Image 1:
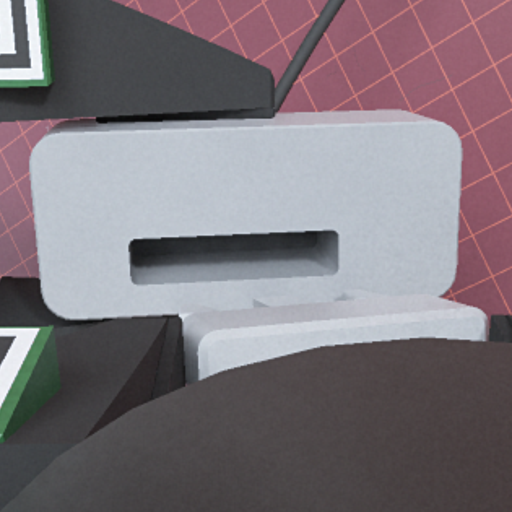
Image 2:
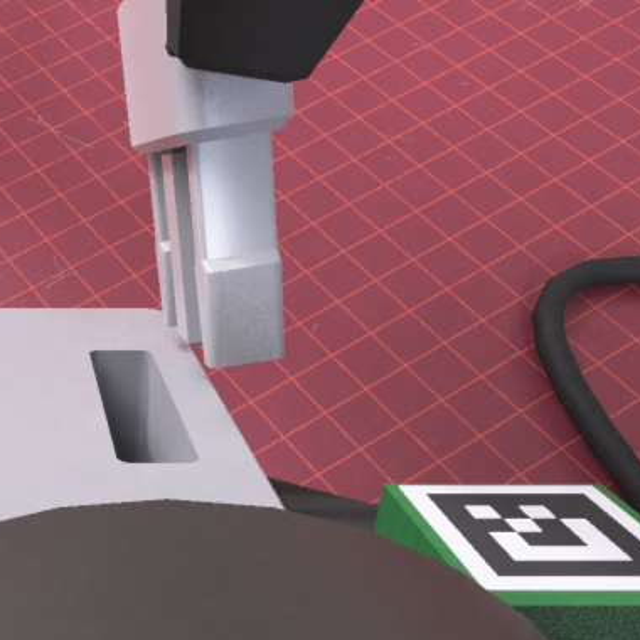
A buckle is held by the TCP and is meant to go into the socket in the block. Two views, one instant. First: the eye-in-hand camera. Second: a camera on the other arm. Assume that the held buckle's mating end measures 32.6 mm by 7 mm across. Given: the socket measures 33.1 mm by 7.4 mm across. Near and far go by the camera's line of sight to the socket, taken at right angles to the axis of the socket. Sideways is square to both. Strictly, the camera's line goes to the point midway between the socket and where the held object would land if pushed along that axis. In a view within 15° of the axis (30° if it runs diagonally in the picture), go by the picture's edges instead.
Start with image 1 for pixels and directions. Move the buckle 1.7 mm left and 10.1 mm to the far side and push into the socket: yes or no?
No. That move goes the wrong way. Swing the buckle's rear end 10.4° left and 5.5° to the far side, pivoting on its leading end. Move the buckle 1.7 mm left and 10.1 mm to the near side. Then guide it straight in.
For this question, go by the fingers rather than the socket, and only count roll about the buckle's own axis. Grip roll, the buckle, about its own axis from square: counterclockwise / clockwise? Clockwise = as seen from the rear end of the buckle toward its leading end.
counterclockwise
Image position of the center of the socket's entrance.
(235, 257)
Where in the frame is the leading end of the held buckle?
(273, 318)
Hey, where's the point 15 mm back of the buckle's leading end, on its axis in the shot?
(301, 333)
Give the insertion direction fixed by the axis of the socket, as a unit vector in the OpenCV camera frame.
[-0.13, -0.31, 0.94]
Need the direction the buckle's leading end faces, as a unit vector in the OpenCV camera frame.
[-0.25, -0.15, 0.96]
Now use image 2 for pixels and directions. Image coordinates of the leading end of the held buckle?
(216, 338)
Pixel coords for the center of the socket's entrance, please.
(136, 398)
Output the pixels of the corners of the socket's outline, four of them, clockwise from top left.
(88, 350), (150, 350), (201, 463), (117, 463)
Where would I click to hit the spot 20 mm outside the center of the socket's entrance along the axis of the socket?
(149, 199)
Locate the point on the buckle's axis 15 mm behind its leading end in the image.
(204, 192)
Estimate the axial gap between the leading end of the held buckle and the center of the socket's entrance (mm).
4.9
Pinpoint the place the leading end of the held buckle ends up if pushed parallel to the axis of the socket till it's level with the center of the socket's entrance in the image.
(212, 381)
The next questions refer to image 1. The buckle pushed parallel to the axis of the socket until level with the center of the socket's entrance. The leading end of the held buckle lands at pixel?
(269, 309)
